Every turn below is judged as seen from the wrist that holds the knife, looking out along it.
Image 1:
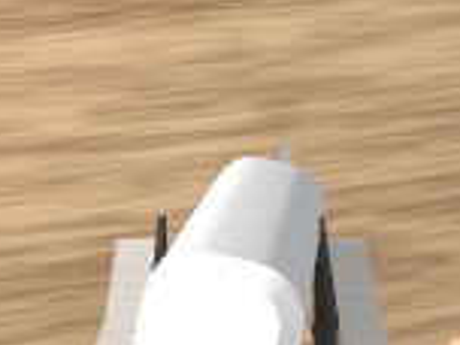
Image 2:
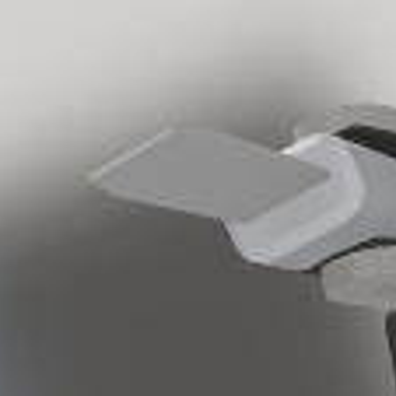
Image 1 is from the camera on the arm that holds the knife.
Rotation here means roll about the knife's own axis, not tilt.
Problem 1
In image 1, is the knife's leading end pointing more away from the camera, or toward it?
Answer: away
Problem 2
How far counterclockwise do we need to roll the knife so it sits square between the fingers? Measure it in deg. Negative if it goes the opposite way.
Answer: +11.6
